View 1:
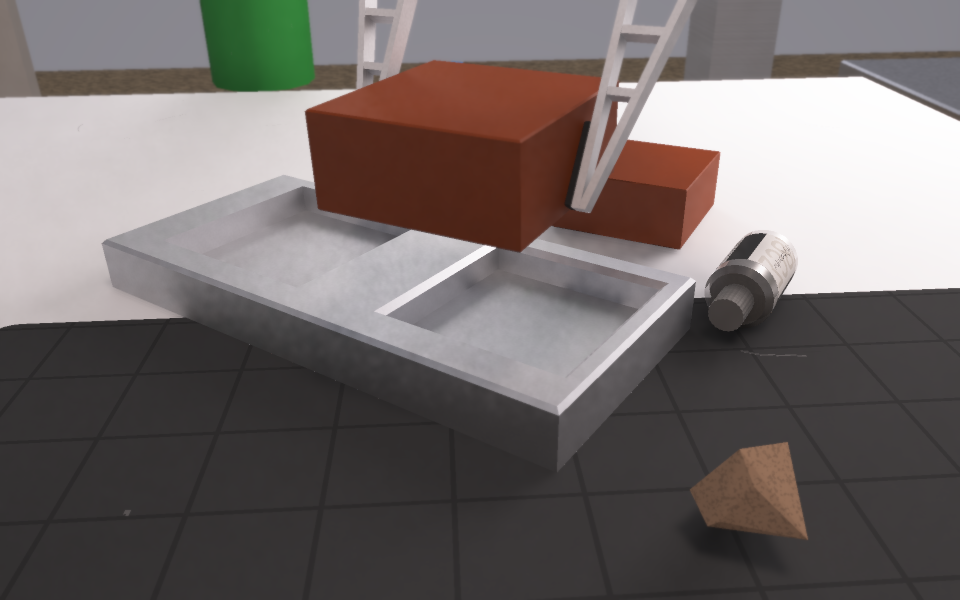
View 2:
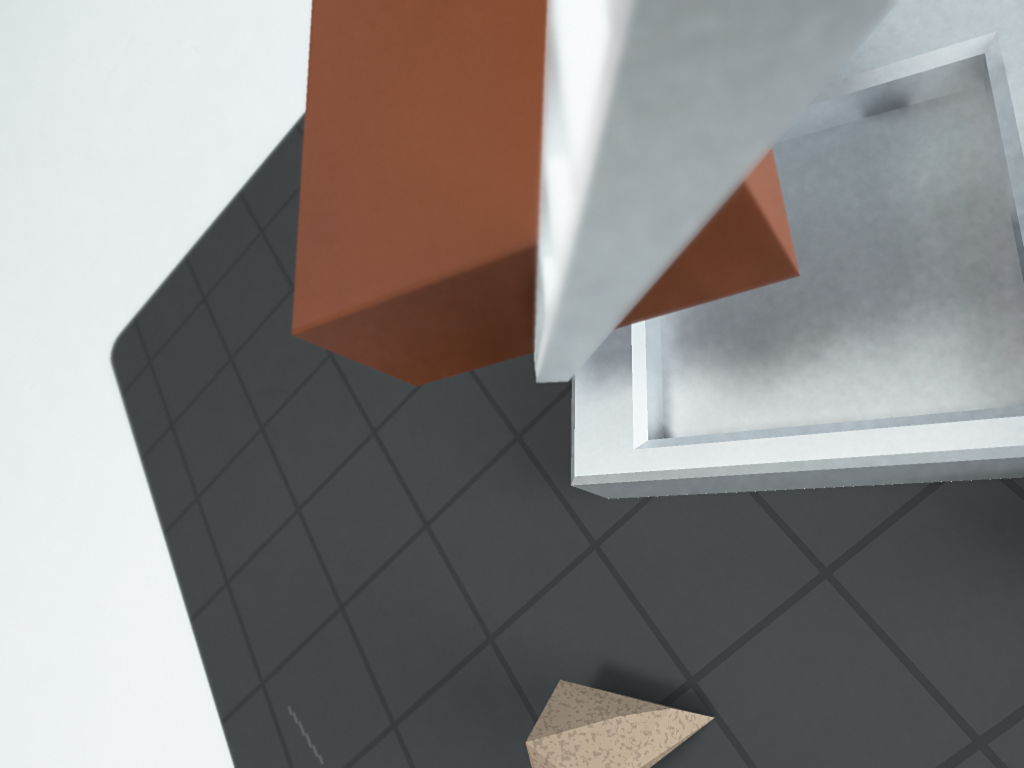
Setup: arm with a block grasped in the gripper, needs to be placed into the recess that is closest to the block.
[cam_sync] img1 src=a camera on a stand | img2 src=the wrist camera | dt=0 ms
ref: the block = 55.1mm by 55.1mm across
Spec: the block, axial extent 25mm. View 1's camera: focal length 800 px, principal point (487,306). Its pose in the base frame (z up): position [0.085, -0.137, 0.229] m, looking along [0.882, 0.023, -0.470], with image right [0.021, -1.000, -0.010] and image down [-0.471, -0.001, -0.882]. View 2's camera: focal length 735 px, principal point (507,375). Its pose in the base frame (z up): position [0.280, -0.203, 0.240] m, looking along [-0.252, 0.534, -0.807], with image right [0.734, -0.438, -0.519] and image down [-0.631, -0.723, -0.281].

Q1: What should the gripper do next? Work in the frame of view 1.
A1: Roll the block 6 degrees clockwise, as seen from its back end. Move the block 14.6 mm right and 20.6 mm farther from the camera. Then slide it straight in.
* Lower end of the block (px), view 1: (472,191)
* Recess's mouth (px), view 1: (525,296)
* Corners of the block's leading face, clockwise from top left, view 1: (318,210), (437,145), (613,173), (520,254)
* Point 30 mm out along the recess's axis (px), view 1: (527,202)
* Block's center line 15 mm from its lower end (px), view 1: (470,133)
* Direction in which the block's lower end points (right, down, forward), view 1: [0.02, 0.87, 0.49]
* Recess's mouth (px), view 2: (806,250)
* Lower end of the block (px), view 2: (566,164)
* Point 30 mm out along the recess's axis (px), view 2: (765,160)
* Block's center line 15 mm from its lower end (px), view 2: (510,106)
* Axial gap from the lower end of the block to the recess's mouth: 41.0 mm
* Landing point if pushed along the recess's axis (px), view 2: (664,276)
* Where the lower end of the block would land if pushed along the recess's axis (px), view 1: (475,331)
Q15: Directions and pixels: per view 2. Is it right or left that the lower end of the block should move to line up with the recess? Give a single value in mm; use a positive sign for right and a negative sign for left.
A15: +25.2
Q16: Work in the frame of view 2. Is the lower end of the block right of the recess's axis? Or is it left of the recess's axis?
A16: Left
